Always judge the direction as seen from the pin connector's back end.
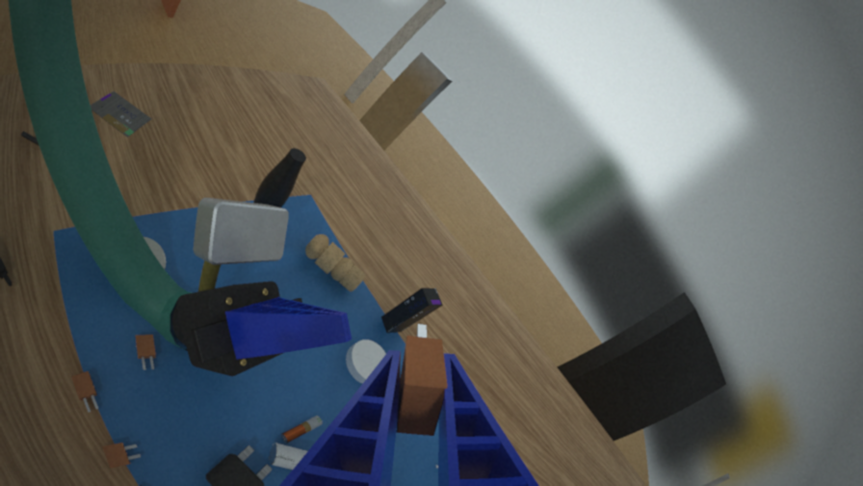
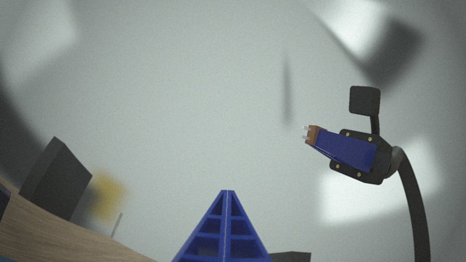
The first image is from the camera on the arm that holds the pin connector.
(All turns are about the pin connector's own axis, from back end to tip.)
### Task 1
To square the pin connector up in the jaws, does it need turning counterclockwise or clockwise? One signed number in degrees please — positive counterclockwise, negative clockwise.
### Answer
6
